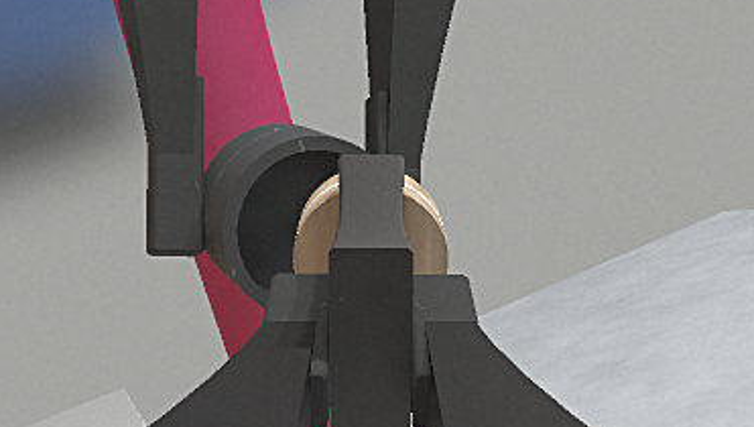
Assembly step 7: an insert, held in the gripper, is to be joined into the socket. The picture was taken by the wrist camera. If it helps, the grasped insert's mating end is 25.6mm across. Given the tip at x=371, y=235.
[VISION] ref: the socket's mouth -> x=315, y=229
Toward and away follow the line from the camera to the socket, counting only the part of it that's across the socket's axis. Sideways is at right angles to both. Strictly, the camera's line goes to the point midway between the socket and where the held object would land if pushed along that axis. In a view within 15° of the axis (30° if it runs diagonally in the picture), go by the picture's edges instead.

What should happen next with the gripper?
Tilt the insert's rear end 17° toward the top of the picture and 14° further from the camera, pivoting on its tip. Shift the insert 4.1 mm toward the bottom of the picture and 5.5 mm nearer to the camera. Then push it straight in.

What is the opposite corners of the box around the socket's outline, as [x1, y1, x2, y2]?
[237, 150, 389, 307]

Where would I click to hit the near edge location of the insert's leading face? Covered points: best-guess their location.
x=313, y=197

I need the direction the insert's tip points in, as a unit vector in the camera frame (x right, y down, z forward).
[-0.04, -0.38, 0.92]

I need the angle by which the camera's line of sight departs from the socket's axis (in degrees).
21°

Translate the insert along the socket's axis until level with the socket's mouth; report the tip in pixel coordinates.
x=350, y=224
